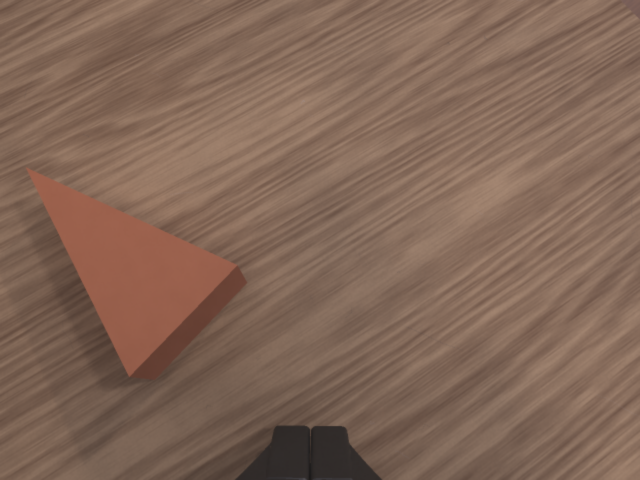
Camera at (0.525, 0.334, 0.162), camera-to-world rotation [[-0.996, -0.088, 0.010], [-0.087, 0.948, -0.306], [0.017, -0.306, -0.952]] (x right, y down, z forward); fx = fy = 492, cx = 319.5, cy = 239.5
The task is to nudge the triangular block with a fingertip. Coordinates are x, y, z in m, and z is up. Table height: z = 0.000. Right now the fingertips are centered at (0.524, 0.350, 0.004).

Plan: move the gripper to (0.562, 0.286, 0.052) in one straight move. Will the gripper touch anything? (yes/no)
no

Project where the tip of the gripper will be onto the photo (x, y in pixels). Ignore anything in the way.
(179, 175)
